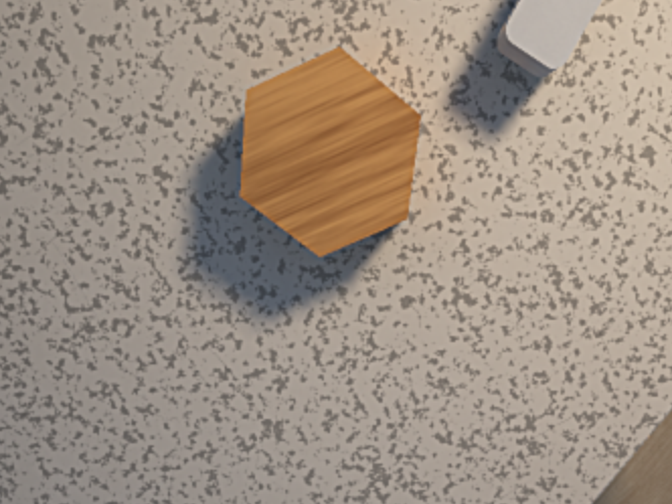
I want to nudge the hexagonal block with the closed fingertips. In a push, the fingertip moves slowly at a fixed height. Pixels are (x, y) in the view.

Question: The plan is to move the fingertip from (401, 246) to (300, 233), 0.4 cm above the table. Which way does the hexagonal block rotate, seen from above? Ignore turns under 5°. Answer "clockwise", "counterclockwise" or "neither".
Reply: clockwise
